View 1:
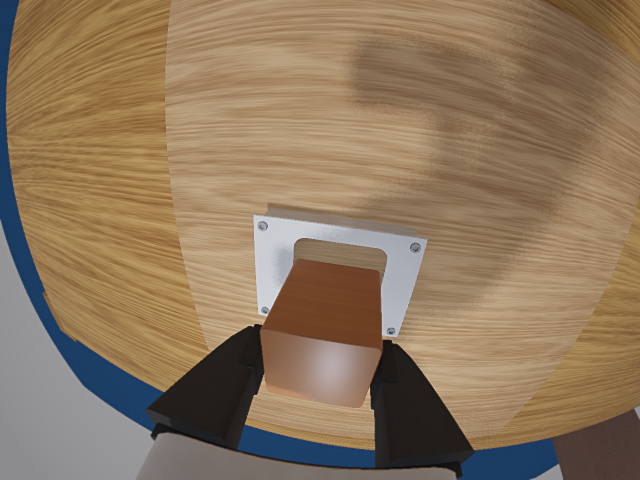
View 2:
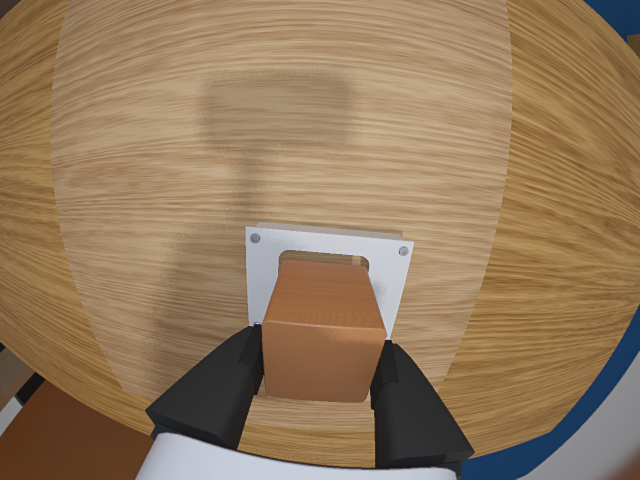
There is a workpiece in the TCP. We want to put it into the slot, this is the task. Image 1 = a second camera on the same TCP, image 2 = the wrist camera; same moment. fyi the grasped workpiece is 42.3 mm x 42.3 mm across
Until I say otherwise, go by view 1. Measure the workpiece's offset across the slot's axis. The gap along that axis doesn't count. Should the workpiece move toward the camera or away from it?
toward
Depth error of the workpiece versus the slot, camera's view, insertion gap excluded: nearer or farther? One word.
farther
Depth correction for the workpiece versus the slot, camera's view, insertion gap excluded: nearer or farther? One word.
nearer
